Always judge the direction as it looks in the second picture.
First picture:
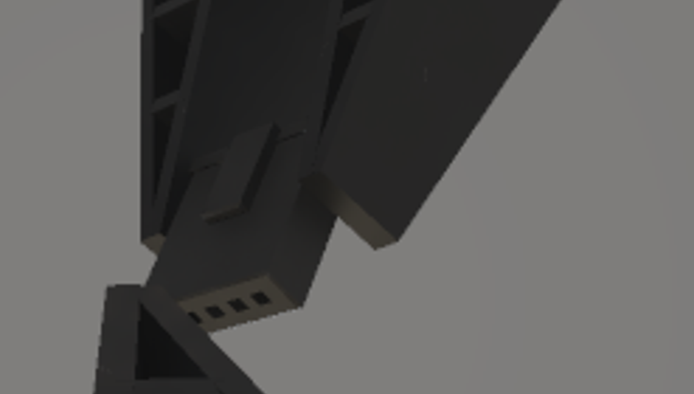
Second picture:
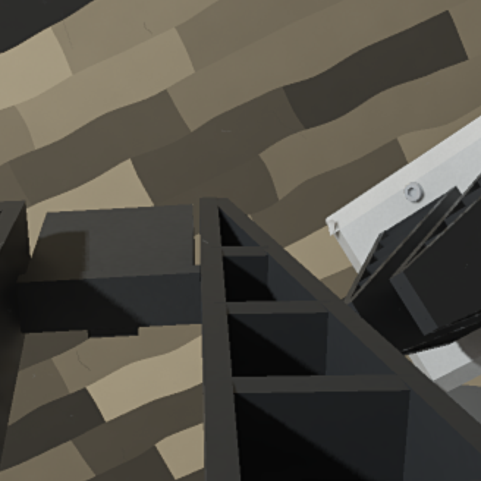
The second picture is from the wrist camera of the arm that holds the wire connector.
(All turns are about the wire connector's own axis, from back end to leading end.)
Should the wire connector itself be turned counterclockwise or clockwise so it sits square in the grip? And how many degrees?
2° clockwise

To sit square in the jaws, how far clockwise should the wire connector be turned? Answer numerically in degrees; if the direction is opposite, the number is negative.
2
